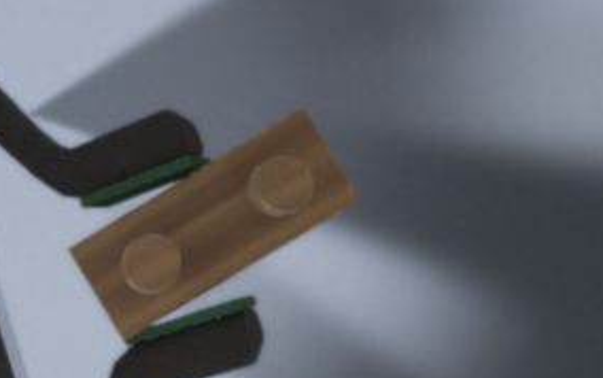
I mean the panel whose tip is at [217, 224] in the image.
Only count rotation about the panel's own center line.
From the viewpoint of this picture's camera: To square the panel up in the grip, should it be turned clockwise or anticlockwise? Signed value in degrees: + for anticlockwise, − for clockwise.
-13
